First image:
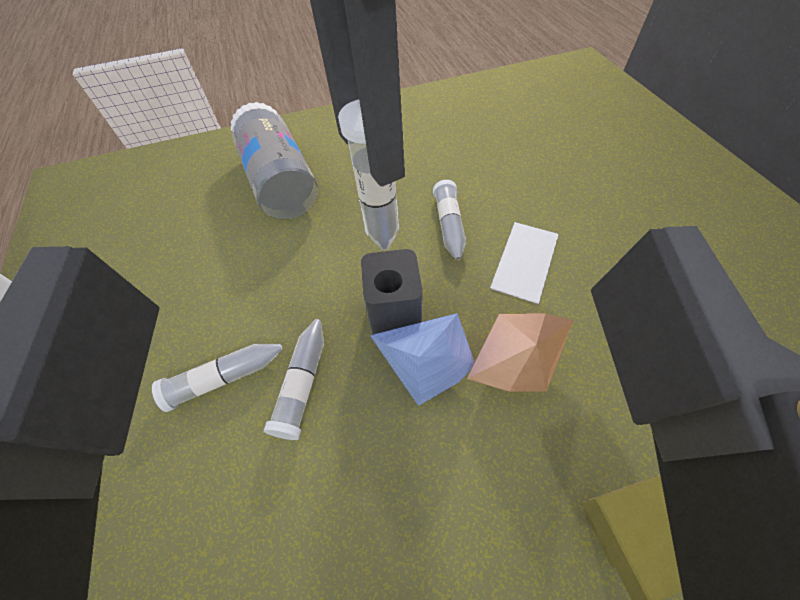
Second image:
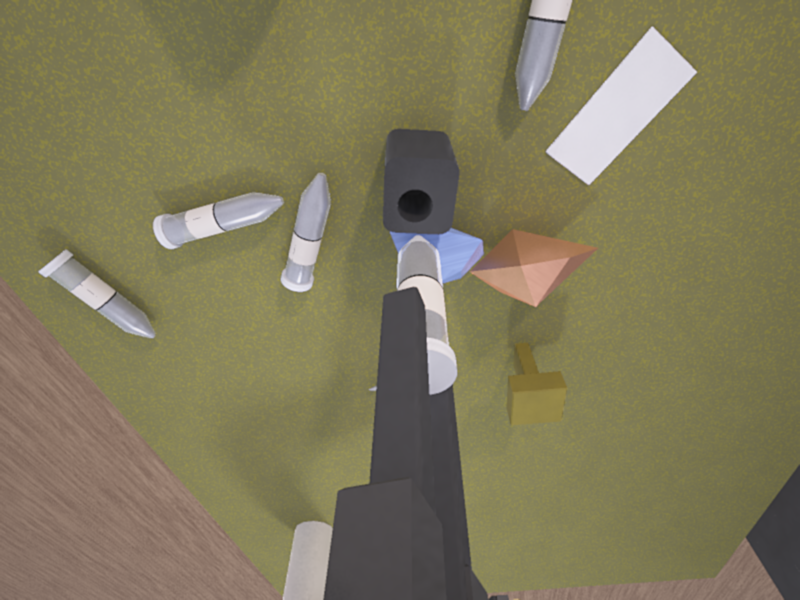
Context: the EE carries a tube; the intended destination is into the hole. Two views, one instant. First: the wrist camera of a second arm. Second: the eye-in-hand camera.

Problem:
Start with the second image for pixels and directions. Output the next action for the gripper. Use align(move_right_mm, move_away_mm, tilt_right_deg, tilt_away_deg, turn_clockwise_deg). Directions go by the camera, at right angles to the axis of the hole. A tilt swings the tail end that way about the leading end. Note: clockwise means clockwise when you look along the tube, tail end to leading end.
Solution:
align(-0.2, -0.9, 1, -2, 0)

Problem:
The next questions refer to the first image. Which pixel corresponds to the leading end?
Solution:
(384, 247)

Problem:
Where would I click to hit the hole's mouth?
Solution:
(388, 281)

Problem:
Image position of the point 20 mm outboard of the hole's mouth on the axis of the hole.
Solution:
(386, 264)

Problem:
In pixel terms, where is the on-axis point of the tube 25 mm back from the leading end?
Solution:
(381, 220)

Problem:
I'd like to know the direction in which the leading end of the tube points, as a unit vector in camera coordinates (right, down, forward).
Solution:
[0.06, 0.52, 0.86]

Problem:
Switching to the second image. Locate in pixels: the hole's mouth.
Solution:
(415, 206)

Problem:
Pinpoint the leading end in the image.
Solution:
(418, 239)

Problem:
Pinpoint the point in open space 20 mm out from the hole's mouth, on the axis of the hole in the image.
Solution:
(416, 221)

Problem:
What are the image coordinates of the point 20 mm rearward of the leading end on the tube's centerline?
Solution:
(418, 261)

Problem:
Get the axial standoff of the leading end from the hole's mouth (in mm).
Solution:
38.2

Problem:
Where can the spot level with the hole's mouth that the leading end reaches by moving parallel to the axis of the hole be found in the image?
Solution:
(415, 207)

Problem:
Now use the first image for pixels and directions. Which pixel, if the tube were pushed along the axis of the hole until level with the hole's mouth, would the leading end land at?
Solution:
(388, 282)

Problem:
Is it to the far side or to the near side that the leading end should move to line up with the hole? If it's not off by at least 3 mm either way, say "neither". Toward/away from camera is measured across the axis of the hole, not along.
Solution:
neither

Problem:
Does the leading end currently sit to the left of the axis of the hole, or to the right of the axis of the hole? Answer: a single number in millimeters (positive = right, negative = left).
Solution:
0.4
